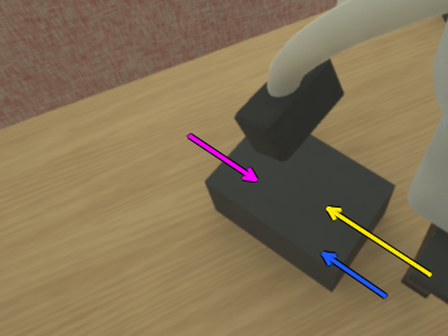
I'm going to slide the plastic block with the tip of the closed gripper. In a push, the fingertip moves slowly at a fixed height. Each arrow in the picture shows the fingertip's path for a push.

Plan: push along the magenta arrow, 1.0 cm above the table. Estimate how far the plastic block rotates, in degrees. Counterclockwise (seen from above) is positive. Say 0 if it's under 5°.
0
